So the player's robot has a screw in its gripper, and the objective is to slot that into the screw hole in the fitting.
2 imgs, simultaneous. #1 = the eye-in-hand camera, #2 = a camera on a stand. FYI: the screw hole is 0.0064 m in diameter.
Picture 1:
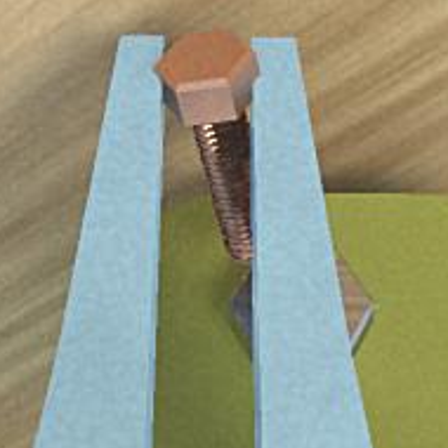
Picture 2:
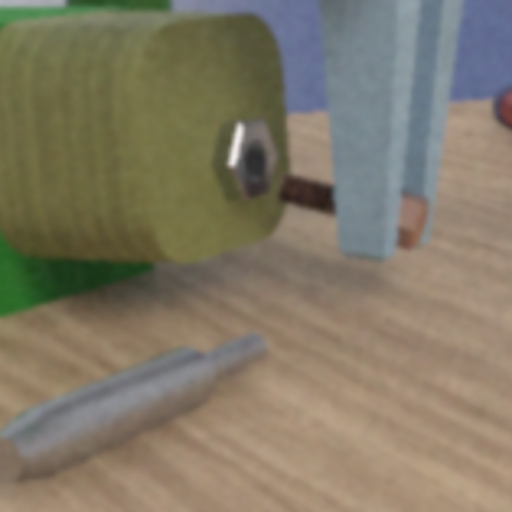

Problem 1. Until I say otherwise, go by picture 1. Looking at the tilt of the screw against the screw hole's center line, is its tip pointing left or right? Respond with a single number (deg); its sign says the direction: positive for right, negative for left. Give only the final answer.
13.6
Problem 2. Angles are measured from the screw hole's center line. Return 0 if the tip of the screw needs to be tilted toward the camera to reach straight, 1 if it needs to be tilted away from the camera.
1
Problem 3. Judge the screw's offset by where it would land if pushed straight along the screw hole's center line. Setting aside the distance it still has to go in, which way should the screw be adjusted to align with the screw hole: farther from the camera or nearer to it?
Nearer
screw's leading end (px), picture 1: (251, 245)
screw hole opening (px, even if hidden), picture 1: (301, 301)
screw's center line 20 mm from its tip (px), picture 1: (207, 75)
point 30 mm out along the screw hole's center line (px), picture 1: (321, 109)
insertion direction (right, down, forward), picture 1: [-0.01, 0.71, 0.70]
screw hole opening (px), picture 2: (255, 160)
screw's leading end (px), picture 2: (282, 186)
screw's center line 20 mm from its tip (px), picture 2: (407, 220)
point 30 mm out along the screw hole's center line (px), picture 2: (435, 165)
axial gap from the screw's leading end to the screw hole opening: 1.7 mm
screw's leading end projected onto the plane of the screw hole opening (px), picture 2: (273, 186)
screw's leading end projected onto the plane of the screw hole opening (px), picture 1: (251, 255)
